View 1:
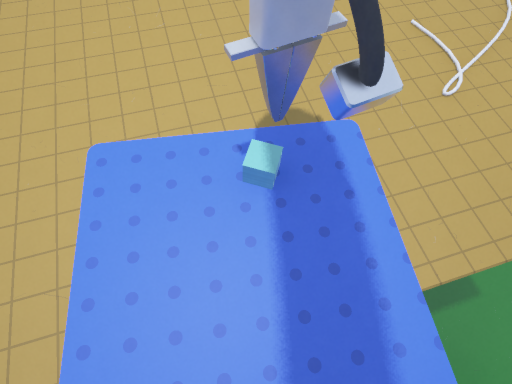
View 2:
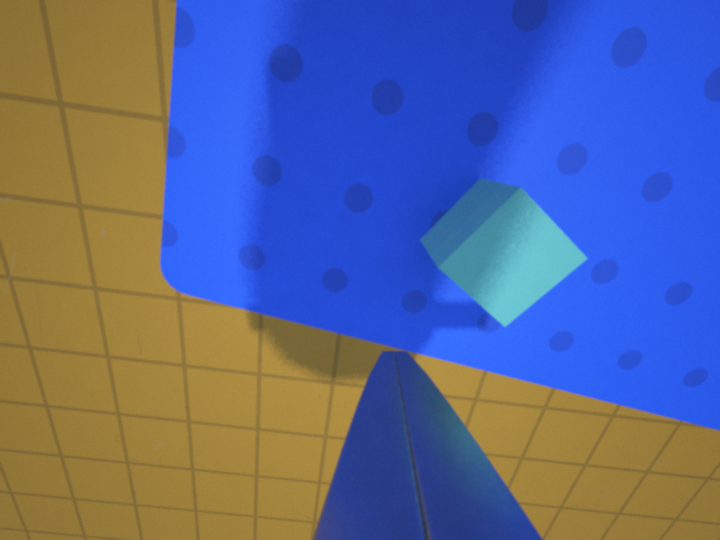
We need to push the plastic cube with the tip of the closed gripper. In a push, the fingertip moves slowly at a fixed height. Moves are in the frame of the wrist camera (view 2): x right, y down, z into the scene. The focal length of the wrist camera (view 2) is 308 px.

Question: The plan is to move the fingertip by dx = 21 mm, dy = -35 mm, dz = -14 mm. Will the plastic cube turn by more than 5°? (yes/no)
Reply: yes

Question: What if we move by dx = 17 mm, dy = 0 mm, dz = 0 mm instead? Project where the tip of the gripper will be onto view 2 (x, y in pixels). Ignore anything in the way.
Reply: (438, 360)

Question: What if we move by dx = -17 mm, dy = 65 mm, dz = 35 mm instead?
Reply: (350, 474)
